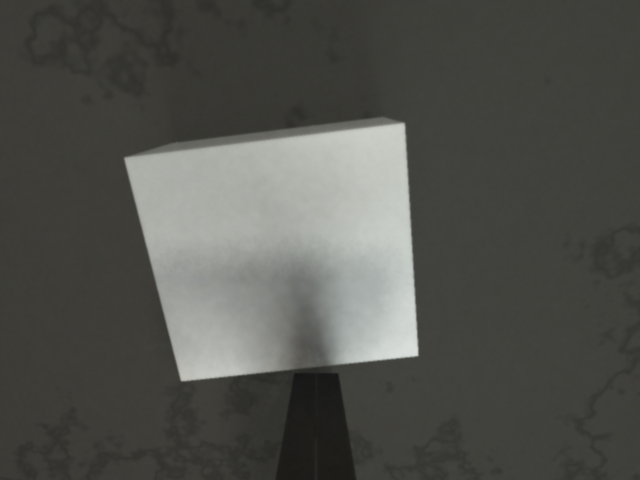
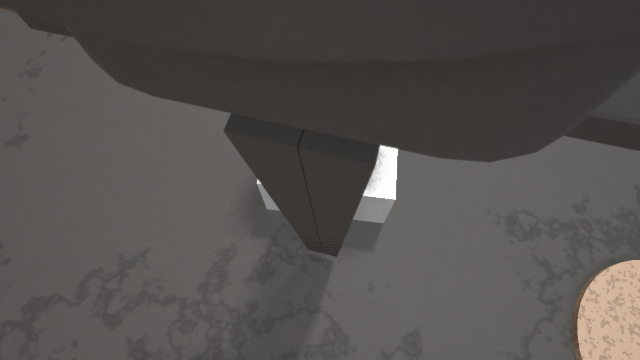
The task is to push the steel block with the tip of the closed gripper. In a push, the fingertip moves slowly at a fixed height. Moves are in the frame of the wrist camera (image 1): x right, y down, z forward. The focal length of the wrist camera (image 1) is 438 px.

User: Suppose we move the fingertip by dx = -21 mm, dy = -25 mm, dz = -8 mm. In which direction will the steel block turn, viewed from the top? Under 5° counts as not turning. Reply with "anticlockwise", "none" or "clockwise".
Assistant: clockwise
